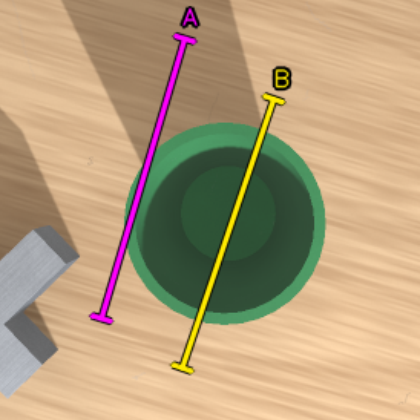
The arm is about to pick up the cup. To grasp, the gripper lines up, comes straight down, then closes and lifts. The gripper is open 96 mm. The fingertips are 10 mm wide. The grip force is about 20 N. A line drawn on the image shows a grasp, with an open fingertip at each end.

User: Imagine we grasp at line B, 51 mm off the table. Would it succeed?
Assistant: Yes
